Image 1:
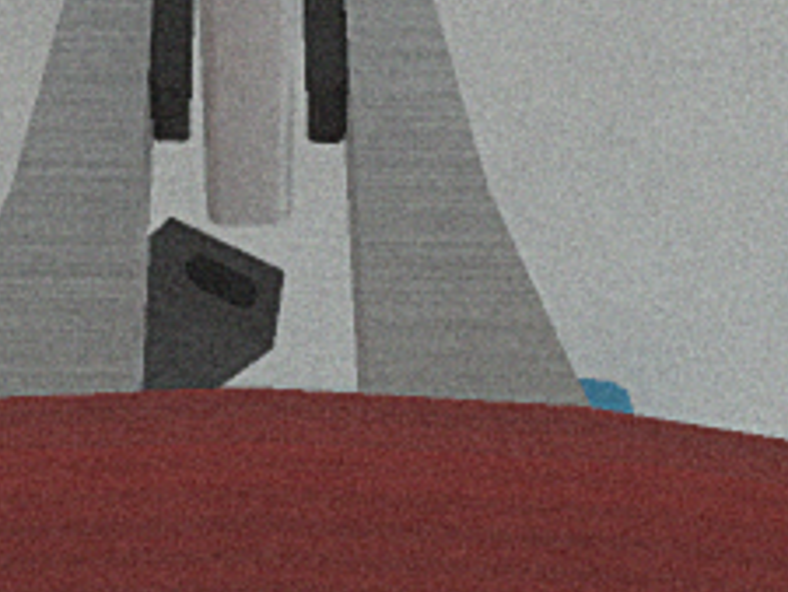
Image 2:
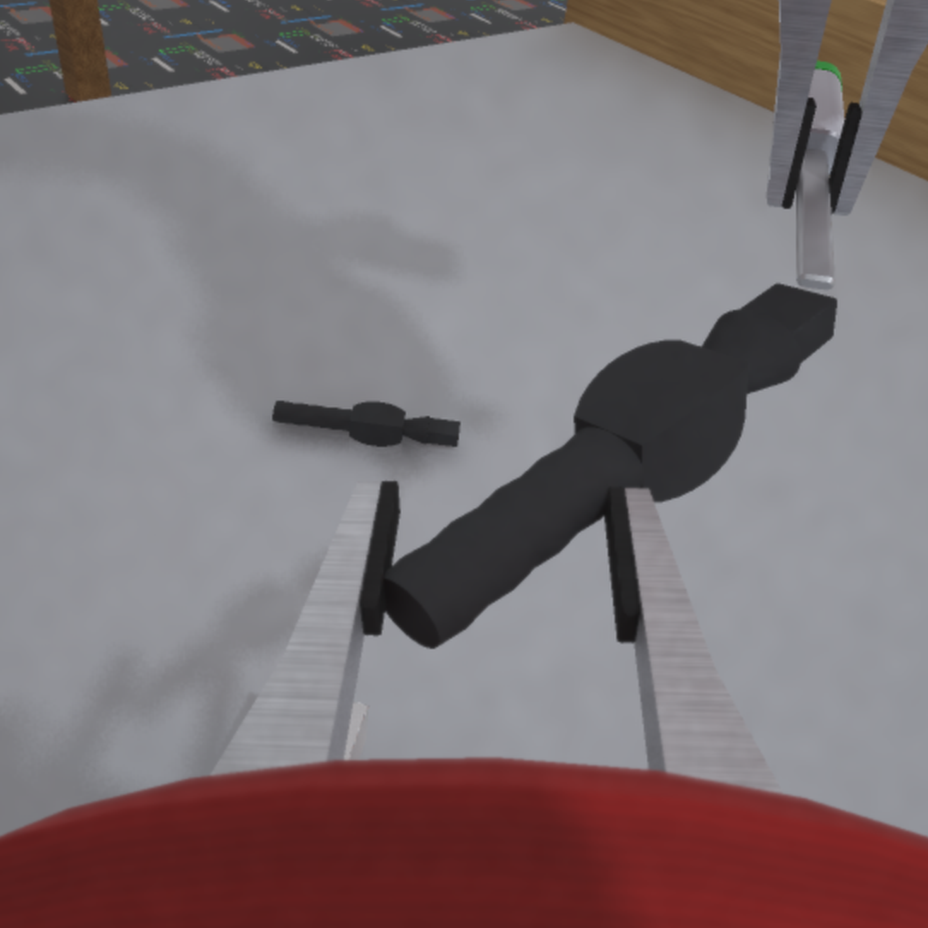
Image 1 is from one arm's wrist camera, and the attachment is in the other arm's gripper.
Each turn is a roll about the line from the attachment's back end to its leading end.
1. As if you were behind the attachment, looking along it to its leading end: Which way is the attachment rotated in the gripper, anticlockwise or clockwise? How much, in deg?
9 degrees anticlockwise

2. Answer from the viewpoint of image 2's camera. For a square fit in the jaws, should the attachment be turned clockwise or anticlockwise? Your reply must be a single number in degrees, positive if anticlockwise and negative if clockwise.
-9

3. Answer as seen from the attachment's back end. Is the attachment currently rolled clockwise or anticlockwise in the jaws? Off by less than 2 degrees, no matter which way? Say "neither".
Anticlockwise
